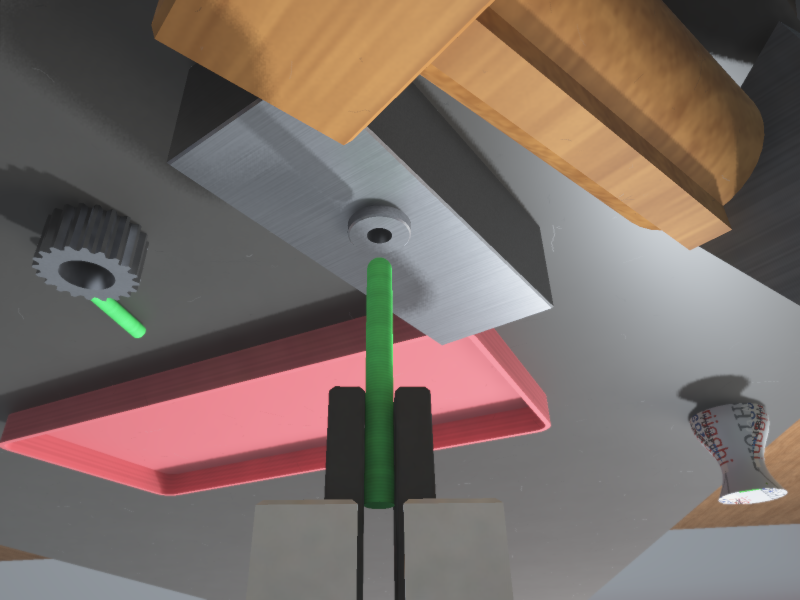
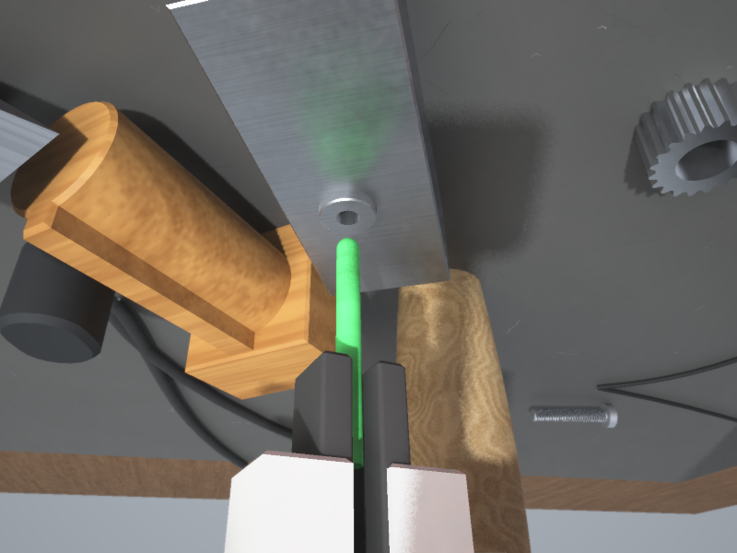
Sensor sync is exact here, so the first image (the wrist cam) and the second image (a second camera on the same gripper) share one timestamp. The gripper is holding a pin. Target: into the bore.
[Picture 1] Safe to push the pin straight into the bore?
Yes. It's lined up and straight, so push it straight in.

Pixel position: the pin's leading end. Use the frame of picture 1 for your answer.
(379, 259)

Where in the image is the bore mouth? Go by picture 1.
(379, 235)

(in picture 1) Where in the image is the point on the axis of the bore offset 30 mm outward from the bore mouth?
(379, 351)

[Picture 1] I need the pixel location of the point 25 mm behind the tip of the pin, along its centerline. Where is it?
(379, 359)

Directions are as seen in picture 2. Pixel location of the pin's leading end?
(347, 240)

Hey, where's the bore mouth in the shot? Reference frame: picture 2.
(347, 218)

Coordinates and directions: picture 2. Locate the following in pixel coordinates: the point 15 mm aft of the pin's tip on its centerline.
(348, 292)

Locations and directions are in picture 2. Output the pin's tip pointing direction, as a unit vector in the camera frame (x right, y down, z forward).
[-0.02, -0.85, 0.52]

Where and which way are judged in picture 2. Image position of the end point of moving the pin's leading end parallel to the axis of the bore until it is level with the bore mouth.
(347, 218)

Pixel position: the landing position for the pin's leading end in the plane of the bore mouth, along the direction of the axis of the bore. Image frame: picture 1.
(379, 235)
